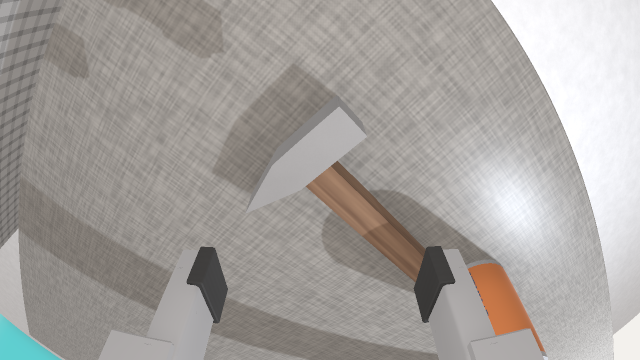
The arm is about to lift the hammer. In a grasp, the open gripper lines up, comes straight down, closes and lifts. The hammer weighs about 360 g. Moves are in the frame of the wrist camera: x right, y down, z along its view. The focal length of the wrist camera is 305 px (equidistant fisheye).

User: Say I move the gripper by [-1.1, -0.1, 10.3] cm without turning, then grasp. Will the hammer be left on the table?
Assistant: Yes.
